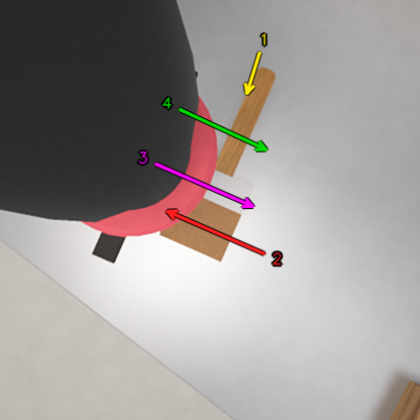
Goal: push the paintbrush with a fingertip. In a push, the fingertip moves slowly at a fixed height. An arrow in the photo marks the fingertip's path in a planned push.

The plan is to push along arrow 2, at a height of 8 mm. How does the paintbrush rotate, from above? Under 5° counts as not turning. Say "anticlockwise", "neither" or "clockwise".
clockwise
